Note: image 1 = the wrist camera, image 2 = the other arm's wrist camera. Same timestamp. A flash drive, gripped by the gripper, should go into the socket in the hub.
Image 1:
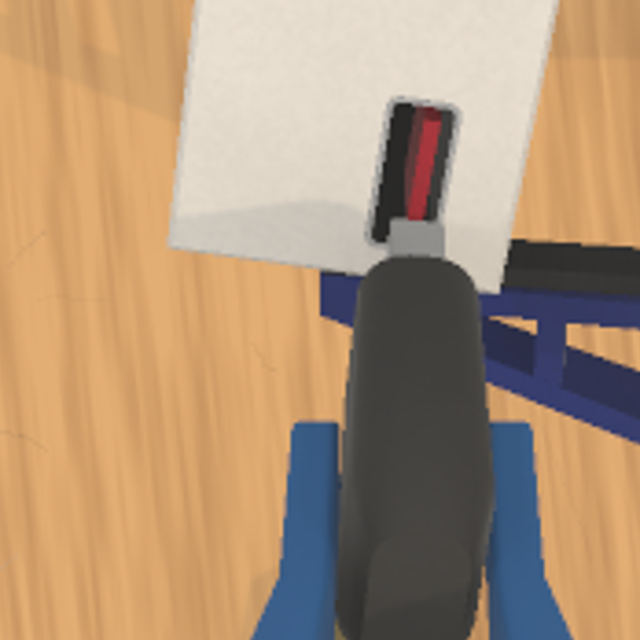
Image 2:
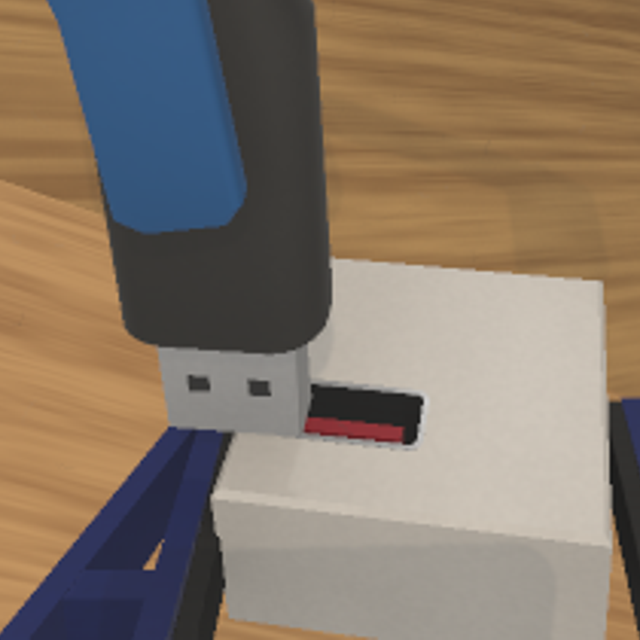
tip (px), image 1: (409, 283)
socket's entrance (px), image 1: (412, 176)
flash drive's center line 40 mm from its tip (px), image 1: (413, 550)
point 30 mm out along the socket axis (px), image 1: (418, 352)
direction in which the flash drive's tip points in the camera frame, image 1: [-0.01, -0.48, 0.88]
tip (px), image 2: (241, 412)
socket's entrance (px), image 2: (350, 412)
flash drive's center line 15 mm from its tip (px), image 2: (226, 281)
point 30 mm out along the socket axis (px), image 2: (331, 133)
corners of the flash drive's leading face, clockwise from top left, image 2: (184, 386), (312, 395), (302, 439), (168, 428)
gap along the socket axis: 0.2 mm
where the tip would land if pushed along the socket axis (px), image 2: (241, 413)
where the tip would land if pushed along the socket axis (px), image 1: (409, 282)

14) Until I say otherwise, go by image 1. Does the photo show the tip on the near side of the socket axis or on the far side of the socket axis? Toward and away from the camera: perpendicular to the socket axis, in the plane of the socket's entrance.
far side

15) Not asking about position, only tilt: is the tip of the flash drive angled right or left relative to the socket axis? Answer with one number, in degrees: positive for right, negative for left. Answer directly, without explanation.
0

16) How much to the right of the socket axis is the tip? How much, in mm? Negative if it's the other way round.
-0.5

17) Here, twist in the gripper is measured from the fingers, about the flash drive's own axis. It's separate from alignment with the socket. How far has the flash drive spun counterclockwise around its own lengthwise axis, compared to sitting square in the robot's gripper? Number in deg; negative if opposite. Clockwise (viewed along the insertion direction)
-7

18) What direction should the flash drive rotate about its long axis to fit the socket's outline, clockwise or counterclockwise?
clockwise

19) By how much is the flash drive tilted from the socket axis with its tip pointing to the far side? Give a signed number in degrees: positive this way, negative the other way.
0

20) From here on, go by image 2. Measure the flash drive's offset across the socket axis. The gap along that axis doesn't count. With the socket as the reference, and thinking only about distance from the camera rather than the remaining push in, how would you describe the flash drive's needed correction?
Closer to the camera
